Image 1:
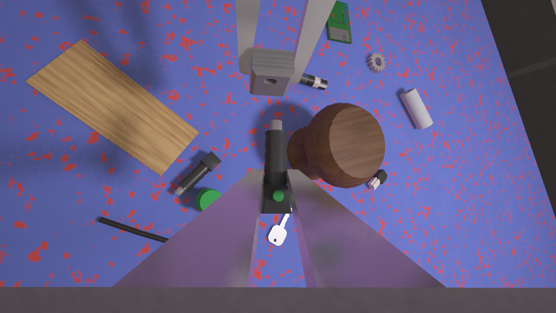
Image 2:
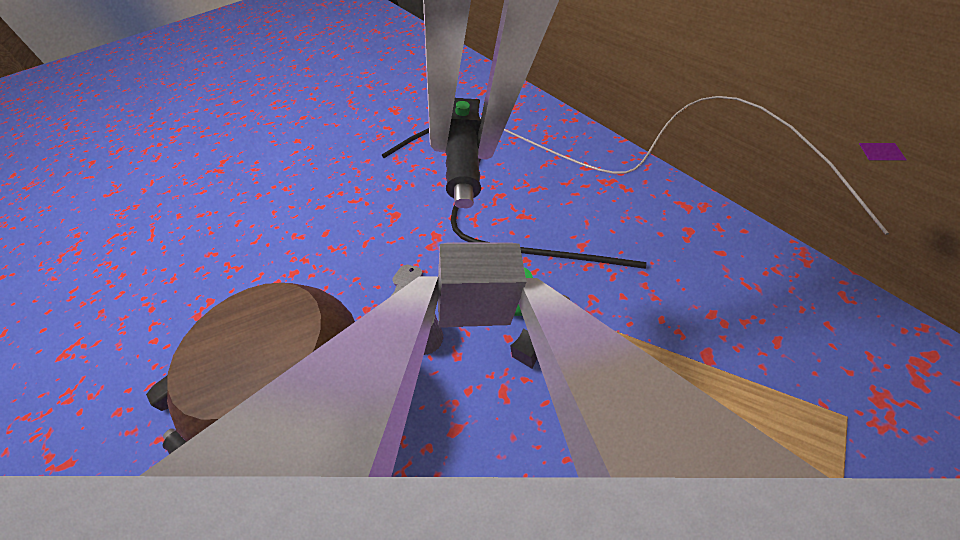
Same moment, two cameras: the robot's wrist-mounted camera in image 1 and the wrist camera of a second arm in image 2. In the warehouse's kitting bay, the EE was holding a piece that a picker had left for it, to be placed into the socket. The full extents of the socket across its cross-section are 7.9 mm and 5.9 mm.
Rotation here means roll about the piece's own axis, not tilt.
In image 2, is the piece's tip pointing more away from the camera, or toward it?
toward

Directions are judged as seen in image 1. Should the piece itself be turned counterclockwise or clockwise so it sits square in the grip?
counterclockwise

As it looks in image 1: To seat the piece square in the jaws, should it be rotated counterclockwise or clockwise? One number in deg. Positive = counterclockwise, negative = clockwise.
8

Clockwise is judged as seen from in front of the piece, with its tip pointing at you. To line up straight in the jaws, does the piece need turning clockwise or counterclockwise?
clockwise
